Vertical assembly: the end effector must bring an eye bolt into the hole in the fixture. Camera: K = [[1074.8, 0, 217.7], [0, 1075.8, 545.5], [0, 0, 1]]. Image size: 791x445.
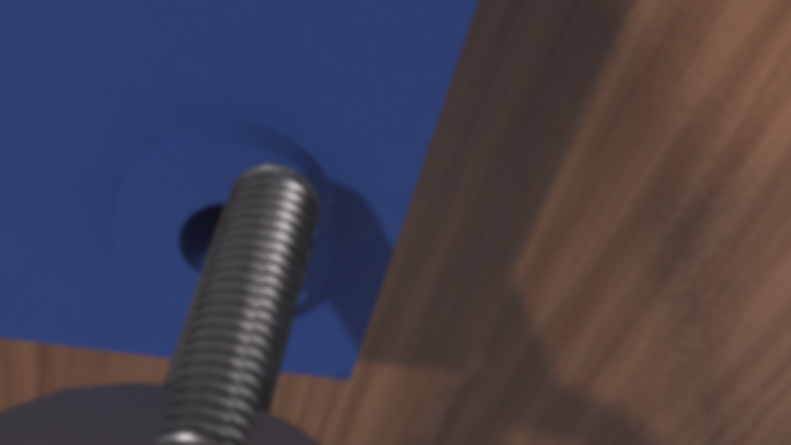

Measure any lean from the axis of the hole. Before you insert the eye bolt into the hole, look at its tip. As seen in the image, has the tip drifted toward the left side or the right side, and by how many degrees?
The right side, 11 degrees
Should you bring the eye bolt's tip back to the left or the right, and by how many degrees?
The left, 11°
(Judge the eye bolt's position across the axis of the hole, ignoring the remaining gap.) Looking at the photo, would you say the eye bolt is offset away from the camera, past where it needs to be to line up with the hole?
No
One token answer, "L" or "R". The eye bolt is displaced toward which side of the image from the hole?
R
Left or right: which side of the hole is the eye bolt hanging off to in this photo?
right
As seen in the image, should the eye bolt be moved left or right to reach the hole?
Left
